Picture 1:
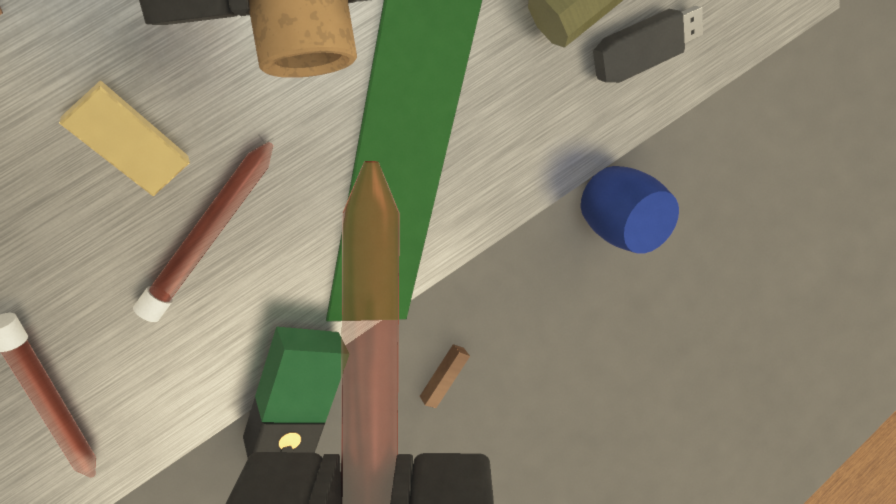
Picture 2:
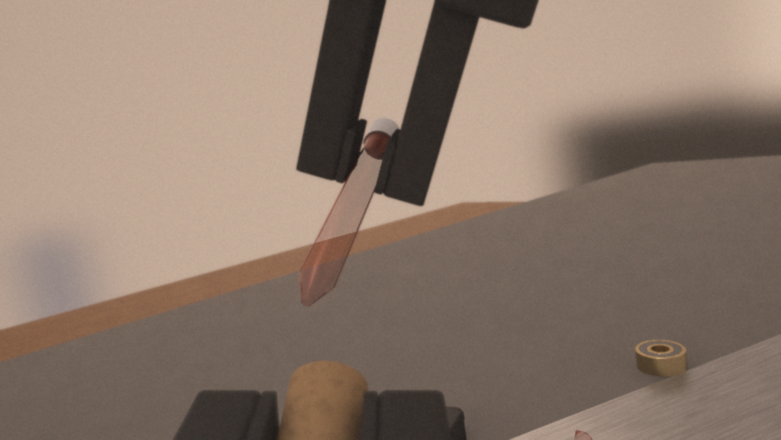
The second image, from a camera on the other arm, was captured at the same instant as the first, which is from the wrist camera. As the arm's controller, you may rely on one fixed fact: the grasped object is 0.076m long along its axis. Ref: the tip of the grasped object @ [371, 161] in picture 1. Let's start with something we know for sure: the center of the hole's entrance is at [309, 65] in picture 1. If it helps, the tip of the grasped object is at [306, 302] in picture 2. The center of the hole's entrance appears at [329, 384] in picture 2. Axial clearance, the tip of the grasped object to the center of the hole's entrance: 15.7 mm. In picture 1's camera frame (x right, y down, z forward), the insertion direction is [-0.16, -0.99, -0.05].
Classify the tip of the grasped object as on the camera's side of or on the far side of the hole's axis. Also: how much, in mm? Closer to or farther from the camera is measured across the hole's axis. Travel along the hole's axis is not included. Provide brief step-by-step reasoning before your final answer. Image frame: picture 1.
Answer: Picture 1: tip at [371, 161], hole at [309, 65]
Picture 2: tip at [306, 302], hole at [329, 384]
Let g be the gap along the axis, d the offset away from picture 1's camera, and s the offset to the right in picture 1
s ≈ 6.4 mm
In picture 1 it looks 14.0 mm out along the axis: 0.97 g + 0.26 d - 0.01 s = 14.0
In picture 2 it looks 14.9 mm out along the axis: 0.81 g - 0.59 d - 0.05 s = 14.9
Solving: g = 15.7 mm, d = -4.3 mm
So: 4.3 mm to the camera's side
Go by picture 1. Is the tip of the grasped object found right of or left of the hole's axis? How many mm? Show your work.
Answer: Tip at [371, 161], hole at [309, 65]
Gap along the axis ≈ 15.7 mm
Pushed straight in, it lands at [352, 51]
Its miss has a component of 45.1 px right
Scale that way ≈ 7.03 px/mm
Offset = 45.1 / 7.03 = 6.4 mm
So: 6.4 mm right
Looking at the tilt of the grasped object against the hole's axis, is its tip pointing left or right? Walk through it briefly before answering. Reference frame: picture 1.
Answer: Tip at [371, 161]
30 mm back along its center line: [370, 371]
If it were straight, that would be at [406, 367]
The difference has a component of 36.0 px left
At about 6.99 px/mm, that's 36.0 / 6.99 = 5.2 mm
Its back end leans asin(5.2 / 30) = 10° that way, so its tip points right
So: right
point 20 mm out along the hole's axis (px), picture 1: [332, 200]
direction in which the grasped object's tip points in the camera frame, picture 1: [0.01, -1.00, -0.03]
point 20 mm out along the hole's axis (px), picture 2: [340, 305]
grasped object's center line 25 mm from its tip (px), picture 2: [340, 229]
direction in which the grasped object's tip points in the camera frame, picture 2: [-0.20, 0.57, -0.80]
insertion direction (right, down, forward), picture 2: [-0.03, 0.59, -0.80]
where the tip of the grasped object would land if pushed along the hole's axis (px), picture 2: [292, 366]
